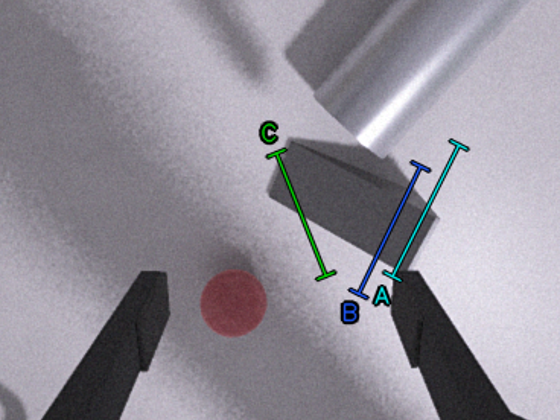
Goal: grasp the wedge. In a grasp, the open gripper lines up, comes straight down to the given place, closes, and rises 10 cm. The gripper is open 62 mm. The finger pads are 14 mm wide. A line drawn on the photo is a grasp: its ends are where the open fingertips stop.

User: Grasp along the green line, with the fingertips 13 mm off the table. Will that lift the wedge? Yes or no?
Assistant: No
